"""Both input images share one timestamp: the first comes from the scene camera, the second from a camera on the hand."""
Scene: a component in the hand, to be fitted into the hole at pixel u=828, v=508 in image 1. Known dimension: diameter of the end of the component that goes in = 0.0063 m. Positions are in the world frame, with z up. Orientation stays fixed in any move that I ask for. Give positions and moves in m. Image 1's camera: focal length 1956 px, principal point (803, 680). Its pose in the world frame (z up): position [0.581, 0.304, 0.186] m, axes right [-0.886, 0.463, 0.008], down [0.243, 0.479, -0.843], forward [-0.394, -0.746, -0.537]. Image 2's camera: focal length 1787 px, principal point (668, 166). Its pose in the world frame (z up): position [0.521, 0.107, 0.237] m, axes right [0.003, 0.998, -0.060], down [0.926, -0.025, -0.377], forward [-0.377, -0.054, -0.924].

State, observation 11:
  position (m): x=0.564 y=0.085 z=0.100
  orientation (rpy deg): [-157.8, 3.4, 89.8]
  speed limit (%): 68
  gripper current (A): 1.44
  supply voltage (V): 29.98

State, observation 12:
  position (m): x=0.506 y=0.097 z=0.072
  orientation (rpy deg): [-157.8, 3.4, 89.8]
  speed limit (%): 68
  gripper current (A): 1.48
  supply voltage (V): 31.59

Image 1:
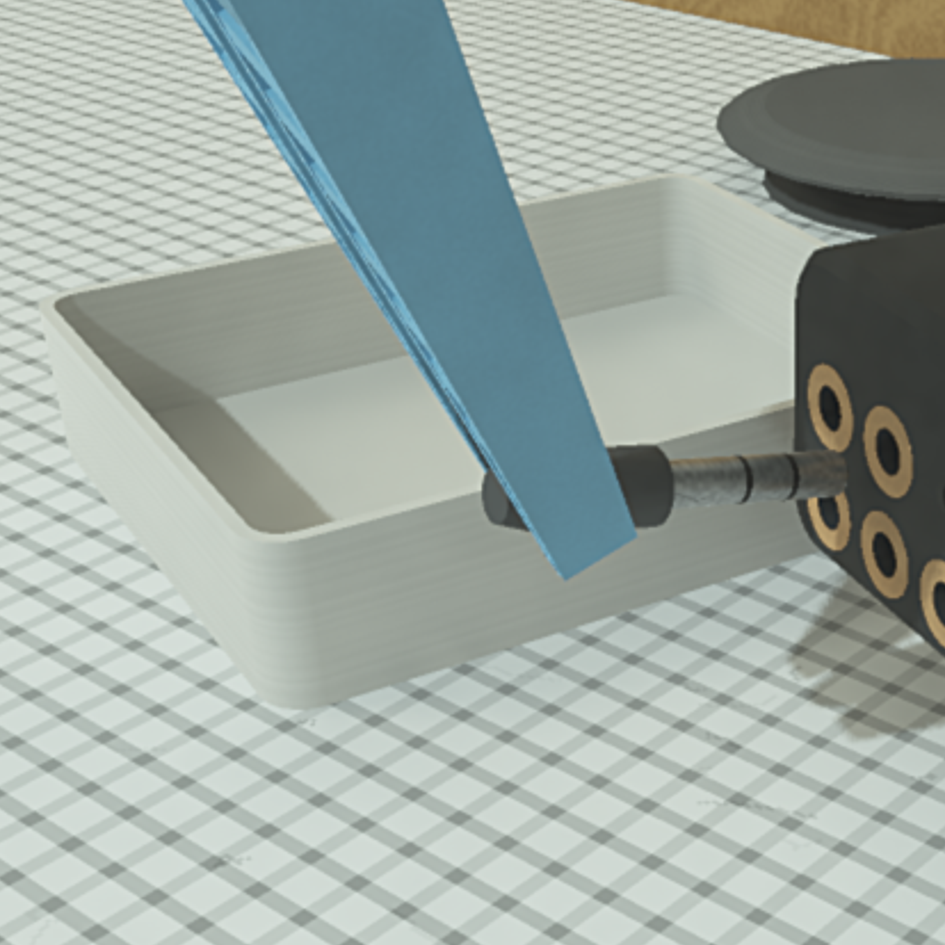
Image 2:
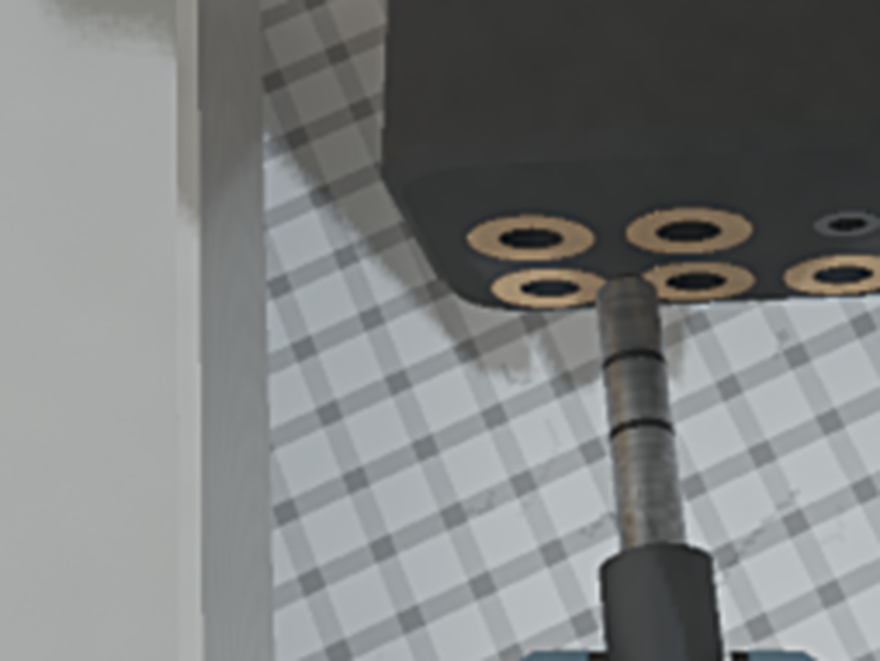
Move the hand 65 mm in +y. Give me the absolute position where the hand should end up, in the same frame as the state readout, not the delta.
x=0.506 y=0.162 z=0.072
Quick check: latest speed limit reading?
68%
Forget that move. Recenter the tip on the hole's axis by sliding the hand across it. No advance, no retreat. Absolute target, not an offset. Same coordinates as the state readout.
x=0.506 y=0.088 z=0.062
